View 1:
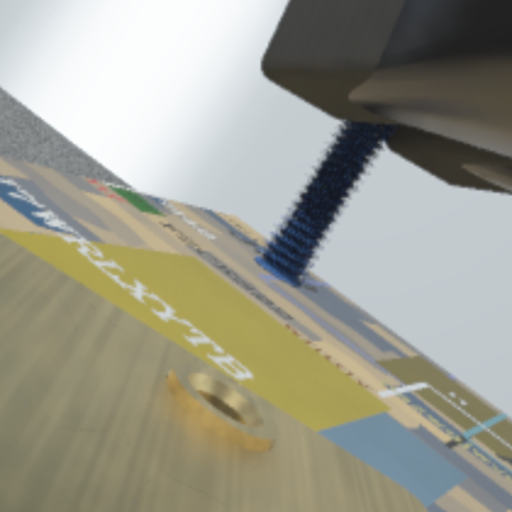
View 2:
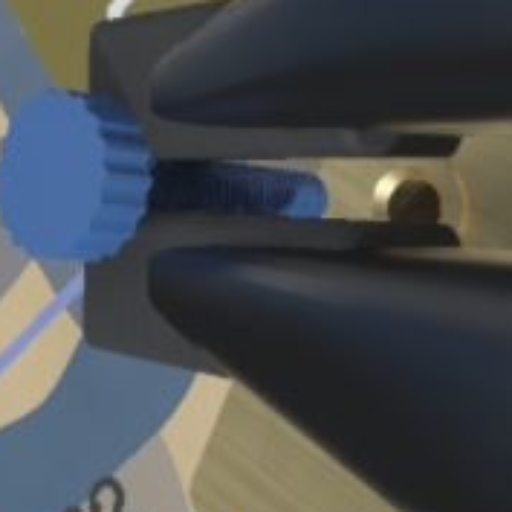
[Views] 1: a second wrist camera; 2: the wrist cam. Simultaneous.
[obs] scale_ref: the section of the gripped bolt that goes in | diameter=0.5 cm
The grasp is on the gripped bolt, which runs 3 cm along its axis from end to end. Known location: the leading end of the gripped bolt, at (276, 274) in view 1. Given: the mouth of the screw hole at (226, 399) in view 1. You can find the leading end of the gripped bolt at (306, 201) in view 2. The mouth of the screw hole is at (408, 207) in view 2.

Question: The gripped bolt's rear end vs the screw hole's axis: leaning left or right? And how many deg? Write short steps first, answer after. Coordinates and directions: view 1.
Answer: Tip at (276, 274)
10 mm back along its center line: (337, 175)
If it were straight, that would be at (339, 177)
The difference has a component of 2.6 px left
At about 11.45 px/mm, that's 2.6 / 11.45 = 0.2 mm
Its rear end leans asin(0.2 / 10) = 1° that way, so its tip points right
=> 1 degree left

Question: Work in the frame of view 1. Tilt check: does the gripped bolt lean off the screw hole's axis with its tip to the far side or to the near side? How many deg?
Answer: 4 degrees to the near side

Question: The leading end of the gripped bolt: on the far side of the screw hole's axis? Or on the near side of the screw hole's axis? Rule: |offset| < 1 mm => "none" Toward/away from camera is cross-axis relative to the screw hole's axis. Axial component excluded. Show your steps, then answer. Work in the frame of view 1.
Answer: View 1: tip at (276, 274), screw hole at (226, 399)
View 2: tip at (306, 201), screw hole at (408, 207)
Let g be the gap along the axis, d the offset away from view 1's camera, and s the offset to the right in view 1
s ≈ -2.2 mm
In view 1 it looks 10.7 mm out along the axis: 0.96 g + 0.27 d = 10.7
In view 2 it looks 8.4 mm out along the axis: 0.48 g + 0.77 d - 0.43 s = 8.4
Solving: g = 10.2 mm, d = 3.3 mm
=> far side
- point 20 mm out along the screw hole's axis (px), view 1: (357, 194)
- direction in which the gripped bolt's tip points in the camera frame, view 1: [-0.53, 0.84, -0.14]
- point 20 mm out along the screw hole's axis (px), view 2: (281, 196)
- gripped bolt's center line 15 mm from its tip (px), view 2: (188, 188)
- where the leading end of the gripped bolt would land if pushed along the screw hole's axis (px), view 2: (368, 206)
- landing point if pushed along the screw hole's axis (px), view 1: (211, 375)

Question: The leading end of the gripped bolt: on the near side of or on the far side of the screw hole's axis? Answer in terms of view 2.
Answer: far side

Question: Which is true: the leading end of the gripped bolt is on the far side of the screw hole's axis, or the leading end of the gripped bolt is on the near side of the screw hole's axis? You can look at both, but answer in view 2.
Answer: far side
